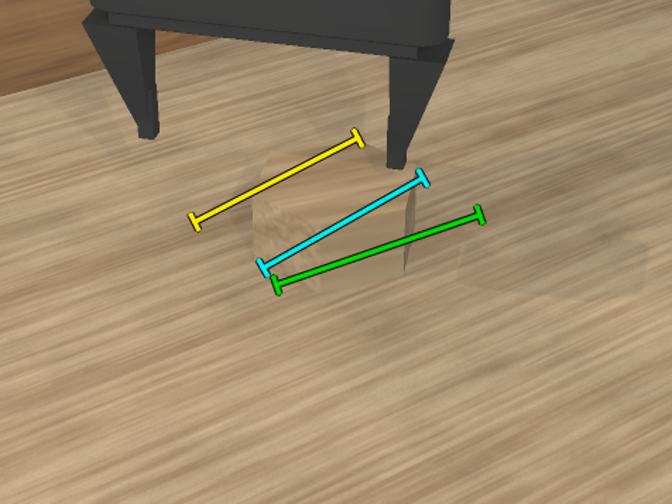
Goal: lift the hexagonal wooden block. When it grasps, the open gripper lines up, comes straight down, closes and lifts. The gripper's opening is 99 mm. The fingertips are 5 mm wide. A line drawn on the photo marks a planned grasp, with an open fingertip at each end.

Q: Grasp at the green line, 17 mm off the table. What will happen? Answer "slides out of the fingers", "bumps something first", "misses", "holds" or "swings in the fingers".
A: slides out of the fingers
